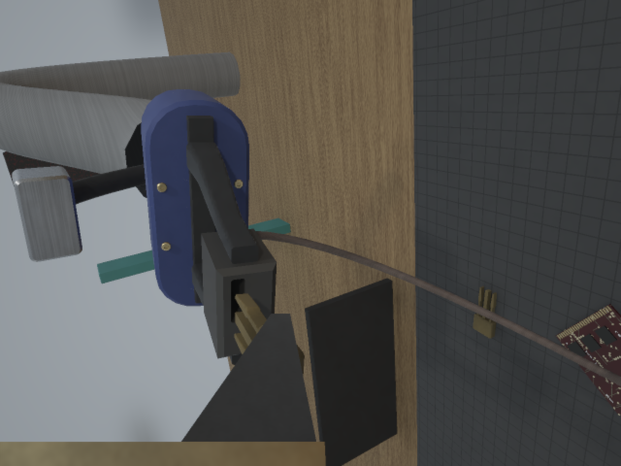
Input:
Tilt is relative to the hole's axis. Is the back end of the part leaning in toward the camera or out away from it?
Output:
toward

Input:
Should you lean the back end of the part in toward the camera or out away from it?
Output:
away

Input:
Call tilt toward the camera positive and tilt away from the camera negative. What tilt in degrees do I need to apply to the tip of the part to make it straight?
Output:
+10°

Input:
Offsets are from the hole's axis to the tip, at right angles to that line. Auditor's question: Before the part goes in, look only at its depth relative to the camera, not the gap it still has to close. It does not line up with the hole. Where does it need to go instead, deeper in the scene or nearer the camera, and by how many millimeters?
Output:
Deeper in the scene, 2 mm

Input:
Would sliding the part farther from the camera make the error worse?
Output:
No

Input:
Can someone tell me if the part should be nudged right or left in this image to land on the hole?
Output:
It should be nudged right.

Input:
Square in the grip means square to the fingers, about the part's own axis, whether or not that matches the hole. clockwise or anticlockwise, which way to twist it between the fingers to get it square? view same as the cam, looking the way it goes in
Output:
anticlockwise

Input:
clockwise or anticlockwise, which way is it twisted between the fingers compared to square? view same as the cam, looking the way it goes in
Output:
clockwise

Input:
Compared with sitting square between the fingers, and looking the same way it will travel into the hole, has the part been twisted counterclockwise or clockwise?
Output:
clockwise

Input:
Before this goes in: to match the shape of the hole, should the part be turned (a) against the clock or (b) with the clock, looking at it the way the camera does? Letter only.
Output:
a

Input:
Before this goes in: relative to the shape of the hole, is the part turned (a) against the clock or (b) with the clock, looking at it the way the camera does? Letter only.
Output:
b
